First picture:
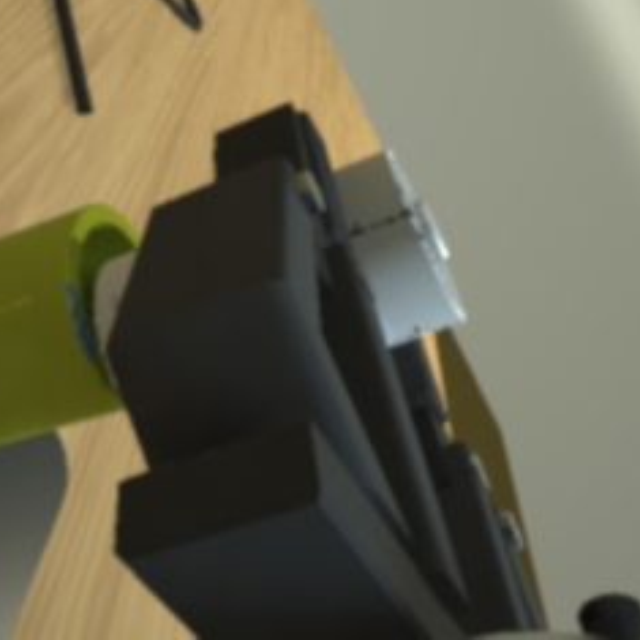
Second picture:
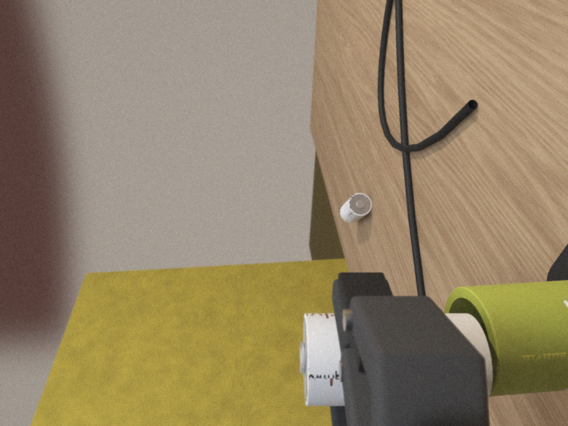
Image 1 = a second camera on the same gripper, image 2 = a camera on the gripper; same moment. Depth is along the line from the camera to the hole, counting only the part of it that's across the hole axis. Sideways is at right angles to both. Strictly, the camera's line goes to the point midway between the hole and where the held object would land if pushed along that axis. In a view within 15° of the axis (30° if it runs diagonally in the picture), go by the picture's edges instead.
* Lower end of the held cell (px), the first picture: [134, 340]
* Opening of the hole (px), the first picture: [122, 298]
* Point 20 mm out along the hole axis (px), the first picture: [226, 265]
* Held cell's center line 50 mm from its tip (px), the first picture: [426, 230]
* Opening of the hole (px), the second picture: [467, 339]
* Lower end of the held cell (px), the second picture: [471, 357]
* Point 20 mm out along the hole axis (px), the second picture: [406, 344]
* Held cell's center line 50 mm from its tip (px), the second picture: [304, 357]
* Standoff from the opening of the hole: 3 mm
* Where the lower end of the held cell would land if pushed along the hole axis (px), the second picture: [481, 357]
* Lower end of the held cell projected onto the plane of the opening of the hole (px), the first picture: [119, 345]
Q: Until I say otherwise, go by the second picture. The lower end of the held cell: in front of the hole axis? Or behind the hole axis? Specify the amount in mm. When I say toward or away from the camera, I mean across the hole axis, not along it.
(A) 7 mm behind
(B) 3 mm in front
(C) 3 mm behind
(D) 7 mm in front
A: D
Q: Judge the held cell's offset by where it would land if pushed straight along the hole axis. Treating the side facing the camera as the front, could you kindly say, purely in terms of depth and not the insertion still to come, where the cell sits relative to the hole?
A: In front of it
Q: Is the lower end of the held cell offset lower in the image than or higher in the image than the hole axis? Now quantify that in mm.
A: Lower, 5 mm
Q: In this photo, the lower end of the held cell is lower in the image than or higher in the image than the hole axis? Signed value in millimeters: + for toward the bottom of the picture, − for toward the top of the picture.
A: 5
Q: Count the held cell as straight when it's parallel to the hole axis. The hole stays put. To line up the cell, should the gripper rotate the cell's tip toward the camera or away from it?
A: Rotate the tip 2.9° away from the camera.
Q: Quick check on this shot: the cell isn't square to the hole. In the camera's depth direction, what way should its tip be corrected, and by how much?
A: Away from the camera, 2.9°
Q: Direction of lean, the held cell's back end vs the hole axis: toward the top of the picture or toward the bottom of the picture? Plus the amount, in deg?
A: Up, 3.9°
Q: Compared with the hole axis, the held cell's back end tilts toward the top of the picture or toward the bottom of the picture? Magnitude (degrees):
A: Up, 3.9°
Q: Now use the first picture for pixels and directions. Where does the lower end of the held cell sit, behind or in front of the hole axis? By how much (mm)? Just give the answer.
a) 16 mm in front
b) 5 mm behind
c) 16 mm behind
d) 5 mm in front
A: d
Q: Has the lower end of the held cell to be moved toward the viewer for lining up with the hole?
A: No
